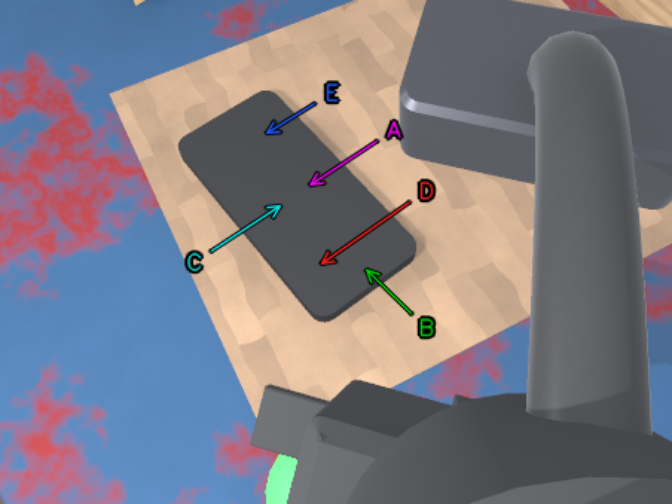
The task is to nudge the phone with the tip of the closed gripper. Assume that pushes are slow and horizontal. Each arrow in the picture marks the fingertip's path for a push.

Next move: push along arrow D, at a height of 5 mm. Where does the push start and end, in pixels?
From (409, 202) to (322, 263)

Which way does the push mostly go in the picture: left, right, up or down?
left

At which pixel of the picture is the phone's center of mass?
(292, 197)

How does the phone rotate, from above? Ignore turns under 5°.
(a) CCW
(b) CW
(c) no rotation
b
